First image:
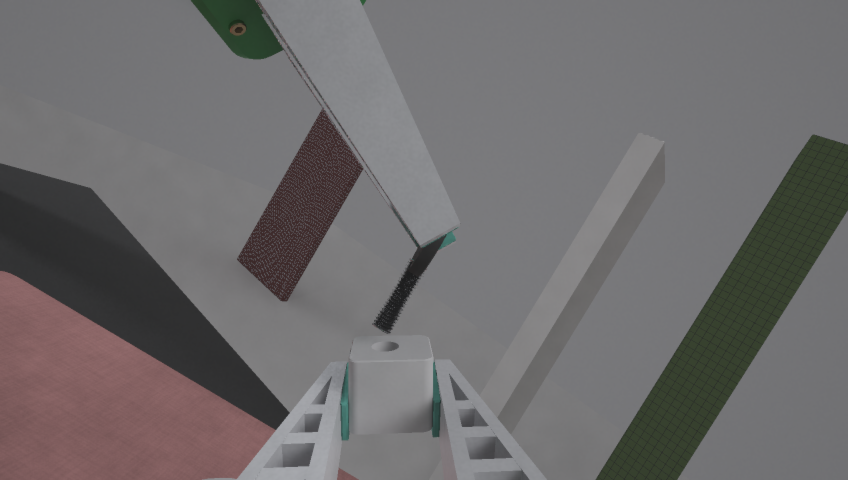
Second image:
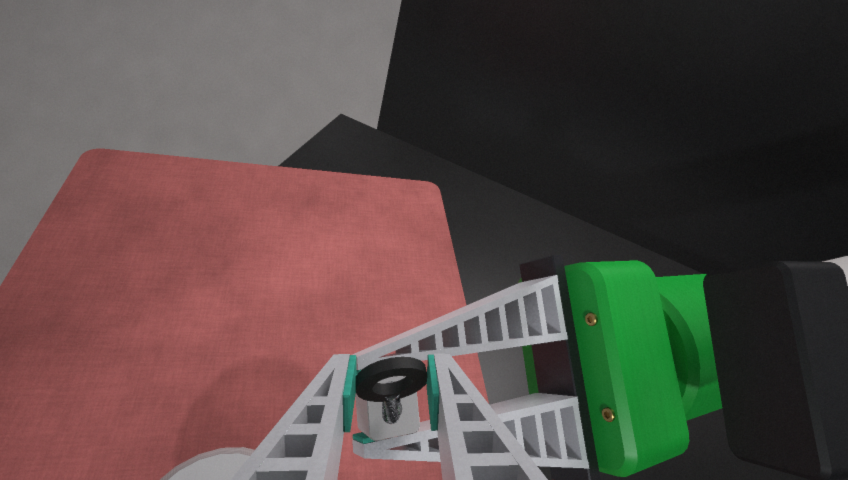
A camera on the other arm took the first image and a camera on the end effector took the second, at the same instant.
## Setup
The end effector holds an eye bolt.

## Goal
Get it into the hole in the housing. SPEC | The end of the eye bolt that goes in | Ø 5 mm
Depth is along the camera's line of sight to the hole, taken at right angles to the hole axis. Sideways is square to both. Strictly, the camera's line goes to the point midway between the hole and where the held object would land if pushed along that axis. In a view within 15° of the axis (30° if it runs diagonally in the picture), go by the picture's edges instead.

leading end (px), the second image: [391, 415]
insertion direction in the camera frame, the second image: [-0.36, 0.23, 0.91]
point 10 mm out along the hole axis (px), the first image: [385, 302]
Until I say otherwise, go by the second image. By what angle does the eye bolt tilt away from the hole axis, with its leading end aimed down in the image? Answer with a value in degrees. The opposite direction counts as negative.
19.1
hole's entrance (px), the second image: [392, 409]
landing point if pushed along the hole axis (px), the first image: [380, 344]
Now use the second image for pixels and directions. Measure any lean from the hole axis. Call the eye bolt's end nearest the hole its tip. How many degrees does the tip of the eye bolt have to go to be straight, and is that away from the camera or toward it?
26.8°, toward the camera
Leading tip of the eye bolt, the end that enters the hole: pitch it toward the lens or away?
Toward the lens
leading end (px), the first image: [380, 329]
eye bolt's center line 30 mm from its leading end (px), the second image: [391, 366]
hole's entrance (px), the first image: [385, 346]
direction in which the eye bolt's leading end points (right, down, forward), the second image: [-0.07, 0.68, 0.73]
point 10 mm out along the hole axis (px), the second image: [402, 414]
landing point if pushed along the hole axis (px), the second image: [387, 414]
